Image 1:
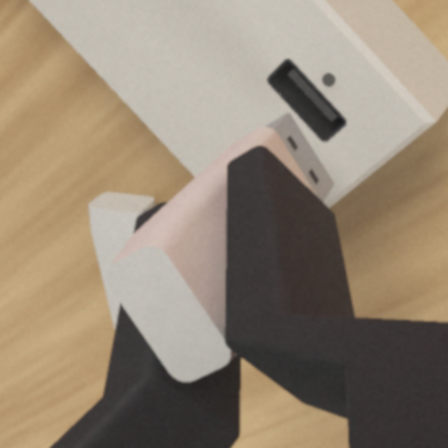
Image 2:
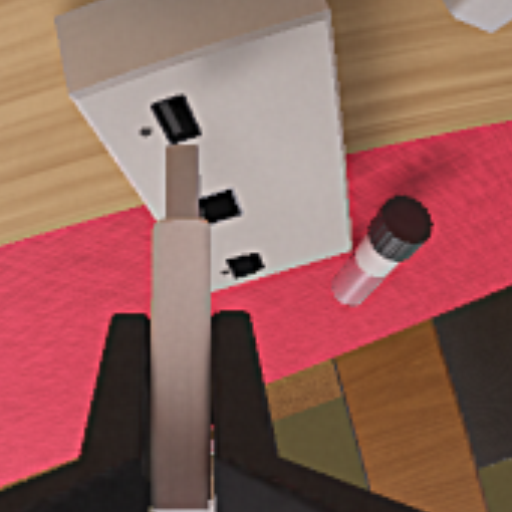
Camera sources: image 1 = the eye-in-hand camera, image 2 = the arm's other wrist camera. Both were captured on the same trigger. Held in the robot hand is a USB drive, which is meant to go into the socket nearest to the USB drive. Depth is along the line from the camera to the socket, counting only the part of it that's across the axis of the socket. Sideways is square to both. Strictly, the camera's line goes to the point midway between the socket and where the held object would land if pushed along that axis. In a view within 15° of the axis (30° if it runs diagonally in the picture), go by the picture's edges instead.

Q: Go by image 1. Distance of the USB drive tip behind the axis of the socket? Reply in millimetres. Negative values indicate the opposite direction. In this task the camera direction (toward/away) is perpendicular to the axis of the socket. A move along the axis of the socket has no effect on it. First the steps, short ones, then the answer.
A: Image 1: tip at (299, 155), socket at (306, 100)
Image 2: tip at (183, 164), socket at (176, 120)
Let g be the gap along the axis, d the offset away from image 1's camera, and s the offset downward in image 1
s ≈ 4.9 mm
In image 1 it looks 5.7 mm out along the axis: 0.53 g + 0.85 d - 0.03 s = 5.7
In image 2 it looks 6.6 mm out along the axis: 0.83 g - 0.07 d - 0.56 s = 6.6
Solving: g = 11.2 mm, d = -0.1 mm
So: -0.1
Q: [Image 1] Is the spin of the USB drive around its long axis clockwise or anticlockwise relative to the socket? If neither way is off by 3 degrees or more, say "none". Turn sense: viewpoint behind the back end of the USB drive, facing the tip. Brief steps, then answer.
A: Across its tip, its midline runs from (276, 119) to (322, 191)
Matched to the socket, that would run from (269, 124) to (329, 186)
So it's rolled about 12° clockwise
So: Clockwise
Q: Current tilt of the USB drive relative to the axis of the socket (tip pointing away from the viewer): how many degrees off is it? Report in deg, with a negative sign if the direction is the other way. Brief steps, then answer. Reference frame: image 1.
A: If it were straight, the USB drive would be seen about 35° from end-on
It's seen about 22° from end-on
Its back end leans 35 - 22 = 13° toward the viewer, so its tip points away from the viewer
So: 13
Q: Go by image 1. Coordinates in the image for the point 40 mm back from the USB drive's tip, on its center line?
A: (204, 271)
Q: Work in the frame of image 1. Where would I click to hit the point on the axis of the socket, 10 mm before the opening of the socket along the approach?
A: (278, 126)
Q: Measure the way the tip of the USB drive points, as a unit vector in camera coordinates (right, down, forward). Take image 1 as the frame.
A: [0.30, -0.37, 0.88]
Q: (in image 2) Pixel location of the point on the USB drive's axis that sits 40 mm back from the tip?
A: (182, 437)
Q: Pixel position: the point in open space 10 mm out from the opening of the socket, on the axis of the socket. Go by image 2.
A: (191, 172)
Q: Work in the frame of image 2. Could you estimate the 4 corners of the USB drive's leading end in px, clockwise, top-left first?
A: (166, 143), (198, 143), (199, 183), (170, 184)
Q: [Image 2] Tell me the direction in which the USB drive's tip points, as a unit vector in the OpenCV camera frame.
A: [0.01, -0.97, 0.25]
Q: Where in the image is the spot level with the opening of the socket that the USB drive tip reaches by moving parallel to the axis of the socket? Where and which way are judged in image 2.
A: (167, 104)
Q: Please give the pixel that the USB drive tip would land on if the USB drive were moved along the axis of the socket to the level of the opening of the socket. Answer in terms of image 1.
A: (330, 124)
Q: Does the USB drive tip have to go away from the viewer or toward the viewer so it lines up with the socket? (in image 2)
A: Away
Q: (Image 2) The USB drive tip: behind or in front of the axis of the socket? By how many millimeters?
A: In front, 4.9 mm
